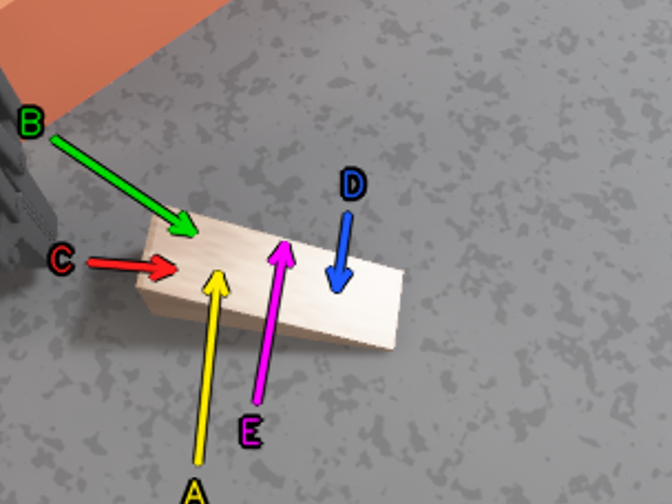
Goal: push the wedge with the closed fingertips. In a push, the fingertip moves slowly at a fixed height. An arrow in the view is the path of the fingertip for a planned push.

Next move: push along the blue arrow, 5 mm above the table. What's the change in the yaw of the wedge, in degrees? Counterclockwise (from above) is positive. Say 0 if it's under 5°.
-26
